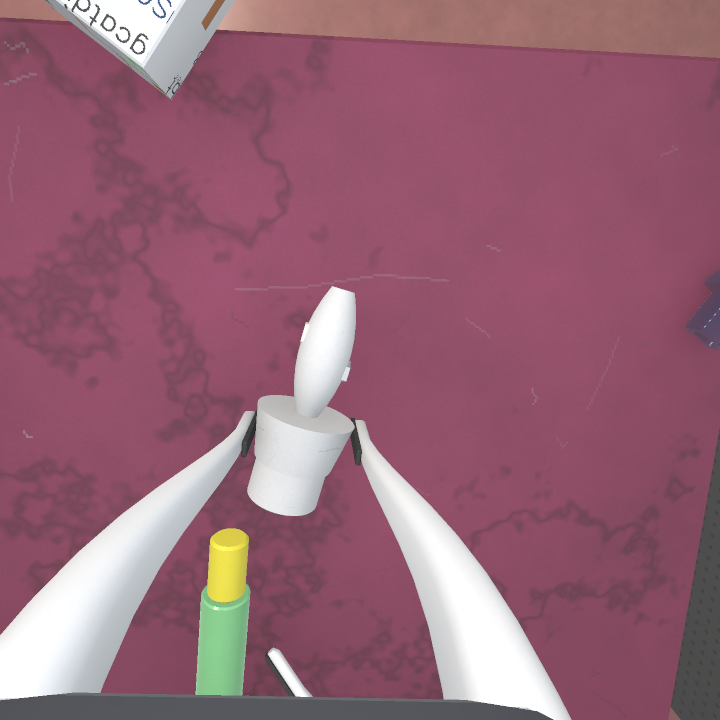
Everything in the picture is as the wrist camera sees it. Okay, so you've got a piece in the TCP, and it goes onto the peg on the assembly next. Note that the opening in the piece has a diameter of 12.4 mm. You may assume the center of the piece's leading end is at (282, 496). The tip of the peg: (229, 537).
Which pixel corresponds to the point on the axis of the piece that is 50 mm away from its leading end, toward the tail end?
(325, 351)

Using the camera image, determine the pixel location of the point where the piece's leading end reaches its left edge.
(247, 490)

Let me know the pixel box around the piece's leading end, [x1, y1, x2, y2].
[247, 479, 315, 516]

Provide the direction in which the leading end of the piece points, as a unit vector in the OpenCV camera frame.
[-0.29, 0.94, 0.15]

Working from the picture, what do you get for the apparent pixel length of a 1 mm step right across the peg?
3.2

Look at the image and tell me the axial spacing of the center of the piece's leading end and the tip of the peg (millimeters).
13.5 mm

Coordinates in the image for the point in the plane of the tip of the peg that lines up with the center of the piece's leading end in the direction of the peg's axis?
(278, 534)

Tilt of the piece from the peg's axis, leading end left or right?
Left

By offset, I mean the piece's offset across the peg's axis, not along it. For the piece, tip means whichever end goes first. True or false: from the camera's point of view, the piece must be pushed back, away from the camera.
False

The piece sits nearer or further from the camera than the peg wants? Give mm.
Further, 1.7 mm.

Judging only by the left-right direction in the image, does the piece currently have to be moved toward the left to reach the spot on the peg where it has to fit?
Yes

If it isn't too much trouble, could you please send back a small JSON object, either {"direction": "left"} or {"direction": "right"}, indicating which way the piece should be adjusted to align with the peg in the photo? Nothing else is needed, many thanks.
{"direction": "left"}

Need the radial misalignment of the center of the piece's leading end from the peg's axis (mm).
15.6 mm

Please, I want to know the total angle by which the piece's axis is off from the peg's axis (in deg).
11 degrees
